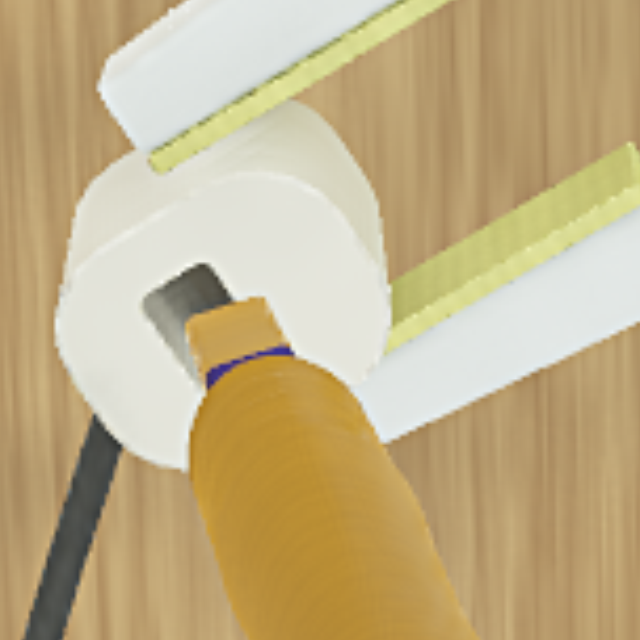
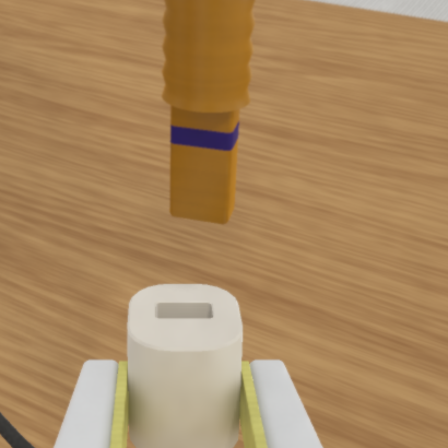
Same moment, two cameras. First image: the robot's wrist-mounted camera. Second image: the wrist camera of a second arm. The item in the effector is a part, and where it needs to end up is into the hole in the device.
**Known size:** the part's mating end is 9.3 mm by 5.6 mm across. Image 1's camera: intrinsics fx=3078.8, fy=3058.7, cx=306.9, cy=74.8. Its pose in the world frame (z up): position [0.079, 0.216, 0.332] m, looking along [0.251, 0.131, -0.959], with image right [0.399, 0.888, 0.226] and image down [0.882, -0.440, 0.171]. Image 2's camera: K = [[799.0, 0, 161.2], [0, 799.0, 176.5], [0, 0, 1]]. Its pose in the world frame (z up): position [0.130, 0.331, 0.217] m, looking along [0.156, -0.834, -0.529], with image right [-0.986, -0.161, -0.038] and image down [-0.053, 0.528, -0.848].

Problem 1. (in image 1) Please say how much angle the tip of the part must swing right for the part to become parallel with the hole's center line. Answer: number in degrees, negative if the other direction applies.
7
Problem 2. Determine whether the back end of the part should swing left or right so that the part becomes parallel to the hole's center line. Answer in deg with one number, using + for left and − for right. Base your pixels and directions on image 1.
7
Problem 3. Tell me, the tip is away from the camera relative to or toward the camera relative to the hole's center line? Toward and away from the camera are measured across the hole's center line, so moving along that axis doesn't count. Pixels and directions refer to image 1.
toward
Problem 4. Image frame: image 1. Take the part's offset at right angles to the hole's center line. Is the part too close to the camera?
Yes.
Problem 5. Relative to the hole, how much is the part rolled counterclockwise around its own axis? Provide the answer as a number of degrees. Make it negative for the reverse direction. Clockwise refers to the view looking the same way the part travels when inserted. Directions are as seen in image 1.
-17
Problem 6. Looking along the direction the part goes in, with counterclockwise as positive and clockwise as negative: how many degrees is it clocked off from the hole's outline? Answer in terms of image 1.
-17°
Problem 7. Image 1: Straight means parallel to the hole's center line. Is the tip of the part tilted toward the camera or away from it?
away
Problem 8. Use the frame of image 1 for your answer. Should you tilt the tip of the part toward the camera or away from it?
toward
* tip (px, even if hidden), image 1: (243, 370)
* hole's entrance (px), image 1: (208, 333)
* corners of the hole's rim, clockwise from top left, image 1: (135, 302), (205, 259), (279, 365), (210, 407)
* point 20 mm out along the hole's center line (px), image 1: (202, 442)
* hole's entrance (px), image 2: (184, 309)
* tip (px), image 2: (202, 212)
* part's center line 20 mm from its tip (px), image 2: (206, 91)
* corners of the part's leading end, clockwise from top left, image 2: (179, 200), (233, 208), (226, 225), (170, 216)
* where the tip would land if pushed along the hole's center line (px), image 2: (200, 323)
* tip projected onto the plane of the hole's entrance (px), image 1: (244, 270)
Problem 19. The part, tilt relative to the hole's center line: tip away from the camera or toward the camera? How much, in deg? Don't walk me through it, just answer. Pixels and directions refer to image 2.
away, 9 deg
